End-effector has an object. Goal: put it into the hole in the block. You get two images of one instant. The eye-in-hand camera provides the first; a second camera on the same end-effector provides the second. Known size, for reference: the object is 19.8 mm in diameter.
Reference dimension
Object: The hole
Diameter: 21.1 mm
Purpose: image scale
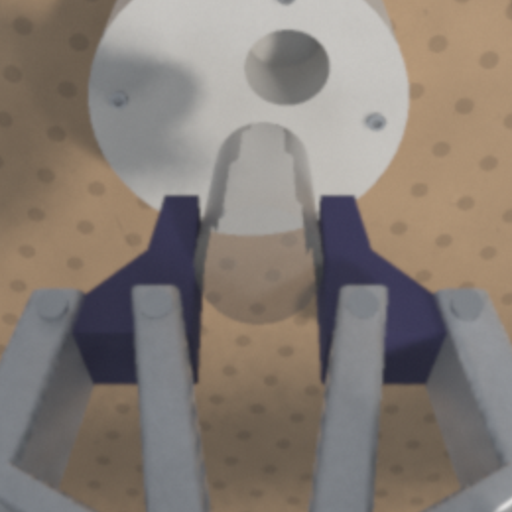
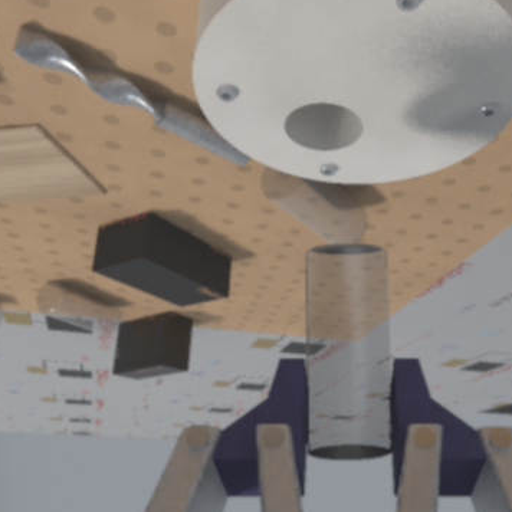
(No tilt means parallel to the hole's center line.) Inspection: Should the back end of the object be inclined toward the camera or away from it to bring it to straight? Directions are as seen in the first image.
The back end should be inclined 15.6° away from the camera.
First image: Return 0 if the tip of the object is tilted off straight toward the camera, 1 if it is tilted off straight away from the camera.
1
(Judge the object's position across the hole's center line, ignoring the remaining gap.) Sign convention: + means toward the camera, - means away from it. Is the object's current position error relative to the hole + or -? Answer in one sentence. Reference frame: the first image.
The error is -.
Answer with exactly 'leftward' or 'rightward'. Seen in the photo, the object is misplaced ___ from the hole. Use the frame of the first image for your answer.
leftward
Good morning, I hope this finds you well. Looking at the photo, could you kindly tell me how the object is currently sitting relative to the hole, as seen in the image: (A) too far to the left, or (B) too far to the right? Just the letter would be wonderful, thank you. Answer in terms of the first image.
A
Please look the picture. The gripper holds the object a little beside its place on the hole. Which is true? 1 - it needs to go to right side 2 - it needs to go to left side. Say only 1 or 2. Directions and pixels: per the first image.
1
